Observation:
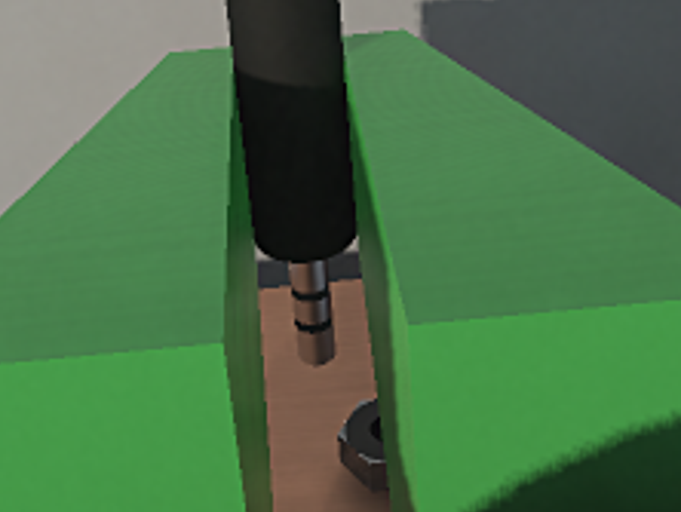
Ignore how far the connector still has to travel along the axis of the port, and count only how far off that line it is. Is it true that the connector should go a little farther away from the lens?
No

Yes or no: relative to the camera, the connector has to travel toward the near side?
Yes

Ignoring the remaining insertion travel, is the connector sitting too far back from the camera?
Yes.

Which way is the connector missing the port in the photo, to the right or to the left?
It's missing it to the left.

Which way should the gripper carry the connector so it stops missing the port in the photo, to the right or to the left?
It should carry it to the right.

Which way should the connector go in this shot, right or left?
It should go right.
